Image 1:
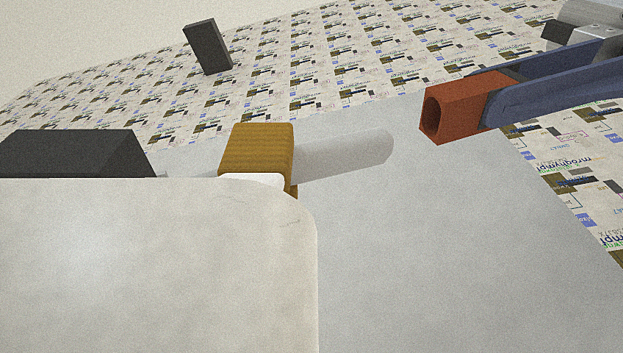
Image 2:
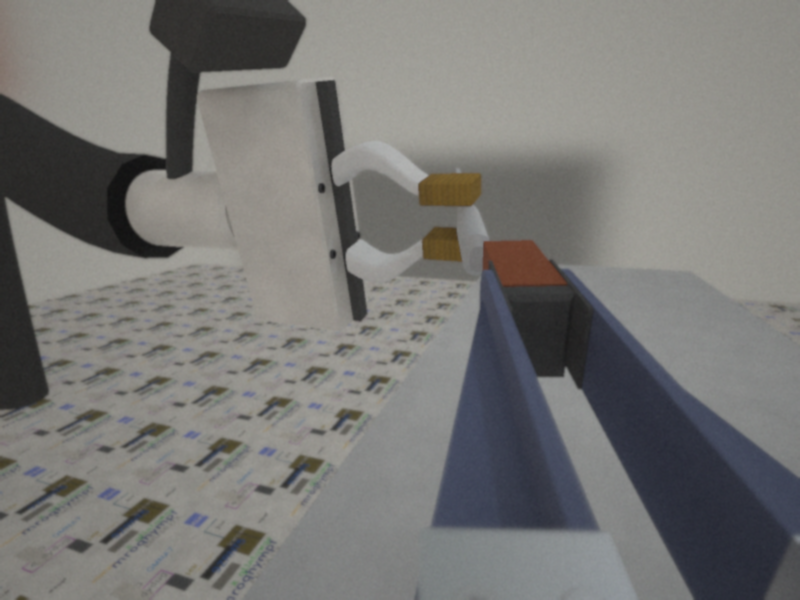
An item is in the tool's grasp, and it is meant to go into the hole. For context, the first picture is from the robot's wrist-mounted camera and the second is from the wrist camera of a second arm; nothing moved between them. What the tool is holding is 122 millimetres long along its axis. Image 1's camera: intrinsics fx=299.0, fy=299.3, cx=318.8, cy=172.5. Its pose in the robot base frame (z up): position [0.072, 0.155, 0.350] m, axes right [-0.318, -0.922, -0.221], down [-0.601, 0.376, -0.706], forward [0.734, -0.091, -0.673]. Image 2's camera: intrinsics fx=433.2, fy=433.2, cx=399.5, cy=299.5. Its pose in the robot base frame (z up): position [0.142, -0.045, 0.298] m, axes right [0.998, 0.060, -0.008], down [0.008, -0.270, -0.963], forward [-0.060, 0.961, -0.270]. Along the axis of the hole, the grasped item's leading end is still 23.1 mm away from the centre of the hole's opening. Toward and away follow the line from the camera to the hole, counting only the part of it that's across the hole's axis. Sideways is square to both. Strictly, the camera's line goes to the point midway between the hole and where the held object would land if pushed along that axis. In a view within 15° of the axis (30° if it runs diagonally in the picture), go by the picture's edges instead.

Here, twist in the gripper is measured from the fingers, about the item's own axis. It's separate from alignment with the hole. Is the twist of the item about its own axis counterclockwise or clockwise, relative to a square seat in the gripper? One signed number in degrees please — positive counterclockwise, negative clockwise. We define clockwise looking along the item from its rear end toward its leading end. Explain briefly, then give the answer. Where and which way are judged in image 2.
Across its leading end, its midline runs from (469, 259) to (486, 259)
Square in the fingers, that would run from (469, 259) to (486, 258)
So it's rolled about 2° counterclockwise
=> 2
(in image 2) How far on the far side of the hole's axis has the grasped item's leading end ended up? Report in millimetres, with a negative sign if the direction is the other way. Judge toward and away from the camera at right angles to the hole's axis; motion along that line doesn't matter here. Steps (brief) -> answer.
Image 2: leading end at (477, 259), hole at (505, 273)
Image 1: leading end at (389, 144), hole at (430, 117)
Let g be the gap along the axis, d the offset away from image 2's camera, and s the offset to the right in image 2
s ≈ -6.8 mm
In image 2 it looks 8.8 mm out along the axis: 0.38 g - 0.92 d - 0.06 s = 8.8
In image 1 it looks 17.8 mm out along the axis: 0.84 g + 0.47 d + 0.27 s = 17.8
Solving: g = 23.1 mm, d = 0.4 mm
=> 0.4
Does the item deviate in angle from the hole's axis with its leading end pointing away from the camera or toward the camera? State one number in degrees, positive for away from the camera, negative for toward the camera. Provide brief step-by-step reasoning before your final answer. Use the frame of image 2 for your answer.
Leading end at (477, 259)
50 mm back along its center line: (466, 218)
If it were straight, that would be at (466, 225)
The difference has a component of 6.5 px toward the camera
At about 2.08 px/mm, that's 6.5 / 2.08 = 3.1 mm
Its rear end leans asin(3.1 / 50) = 4° that way, so its leading end points away from the camera
=> 4
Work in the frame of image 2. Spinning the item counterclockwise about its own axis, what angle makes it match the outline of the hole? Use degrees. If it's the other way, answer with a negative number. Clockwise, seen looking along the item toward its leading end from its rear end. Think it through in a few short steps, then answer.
Across its leading end, its midline runs from (469, 259) to (486, 259)
Matched to the hole, that would run from (469, 259) to (486, 259)
So it's rolled about 0°
=> 0
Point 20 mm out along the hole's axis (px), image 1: (389, 128)
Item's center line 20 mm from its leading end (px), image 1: (344, 154)
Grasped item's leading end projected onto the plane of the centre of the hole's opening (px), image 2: (485, 282)
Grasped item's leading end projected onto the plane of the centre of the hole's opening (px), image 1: (438, 130)
